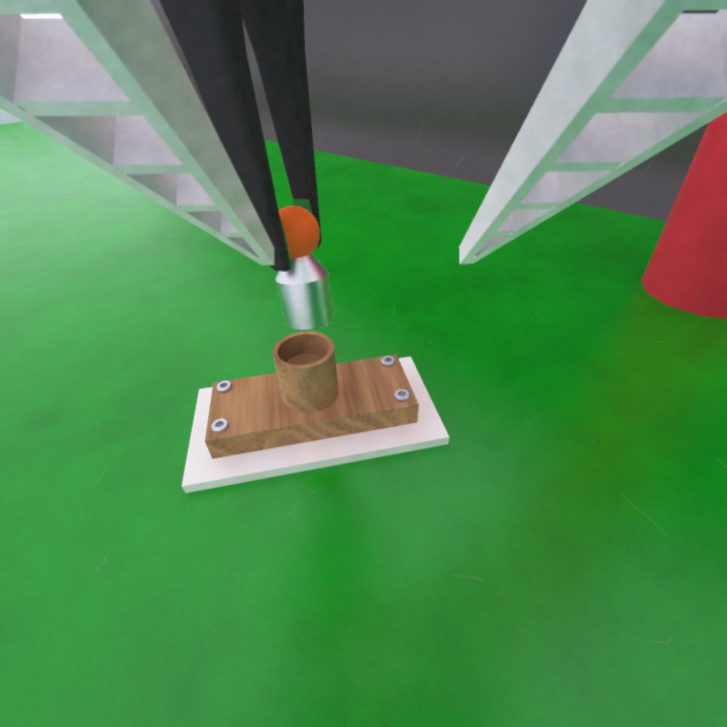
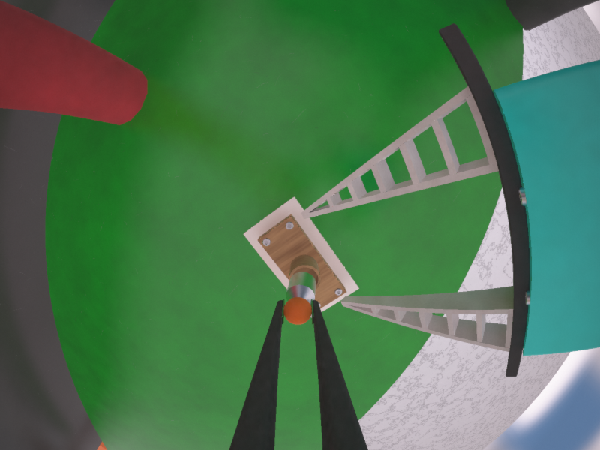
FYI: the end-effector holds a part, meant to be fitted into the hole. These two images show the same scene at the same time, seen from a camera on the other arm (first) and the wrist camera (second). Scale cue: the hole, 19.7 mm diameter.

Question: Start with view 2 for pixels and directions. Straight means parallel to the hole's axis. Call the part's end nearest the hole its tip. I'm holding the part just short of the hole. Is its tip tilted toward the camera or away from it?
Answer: Toward the camera.

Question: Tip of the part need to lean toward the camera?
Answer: No

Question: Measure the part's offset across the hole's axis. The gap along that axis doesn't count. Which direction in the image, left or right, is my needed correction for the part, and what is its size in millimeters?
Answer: Right, 2 mm

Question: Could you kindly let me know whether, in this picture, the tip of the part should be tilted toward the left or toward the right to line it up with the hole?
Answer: The tip should be tilted toward the left.

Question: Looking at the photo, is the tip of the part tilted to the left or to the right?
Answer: To the right.

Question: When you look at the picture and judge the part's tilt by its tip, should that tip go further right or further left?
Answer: The tip should go further left.

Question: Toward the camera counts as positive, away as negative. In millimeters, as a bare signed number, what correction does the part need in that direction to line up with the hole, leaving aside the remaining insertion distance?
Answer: -3

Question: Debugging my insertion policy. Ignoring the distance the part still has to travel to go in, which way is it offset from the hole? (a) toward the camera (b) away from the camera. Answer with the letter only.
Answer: a
